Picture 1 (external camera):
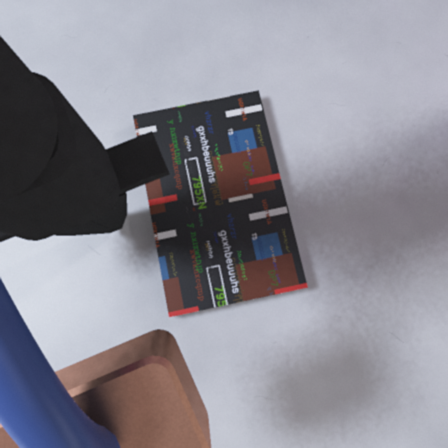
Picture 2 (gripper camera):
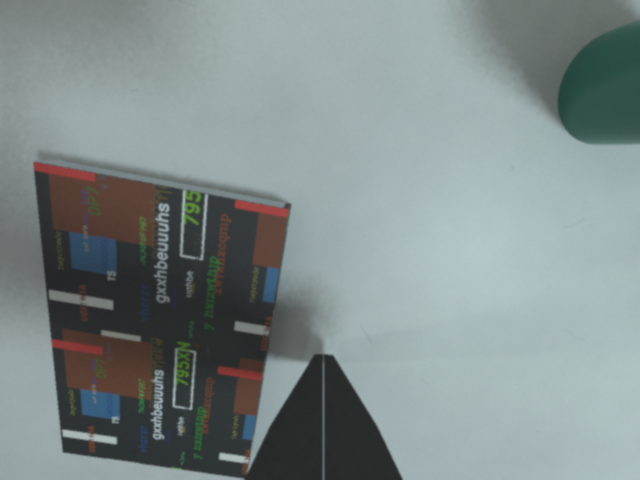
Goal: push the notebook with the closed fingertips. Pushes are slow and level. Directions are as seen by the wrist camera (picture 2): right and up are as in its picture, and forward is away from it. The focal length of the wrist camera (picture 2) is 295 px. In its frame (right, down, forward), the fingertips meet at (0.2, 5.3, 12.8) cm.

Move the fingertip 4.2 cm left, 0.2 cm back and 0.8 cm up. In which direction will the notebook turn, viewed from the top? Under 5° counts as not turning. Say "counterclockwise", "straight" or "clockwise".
straight

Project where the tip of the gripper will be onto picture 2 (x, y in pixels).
(224, 347)

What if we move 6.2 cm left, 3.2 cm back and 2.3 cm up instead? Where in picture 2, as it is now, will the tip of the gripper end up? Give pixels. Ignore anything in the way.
(131, 334)
